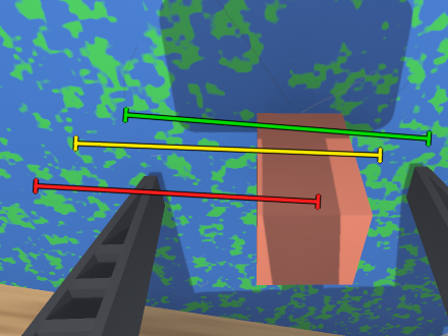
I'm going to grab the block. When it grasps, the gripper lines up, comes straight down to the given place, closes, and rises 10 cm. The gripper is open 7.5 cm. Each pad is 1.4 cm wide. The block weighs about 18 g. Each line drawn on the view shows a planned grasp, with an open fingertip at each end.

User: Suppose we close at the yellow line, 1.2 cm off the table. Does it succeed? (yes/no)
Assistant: yes
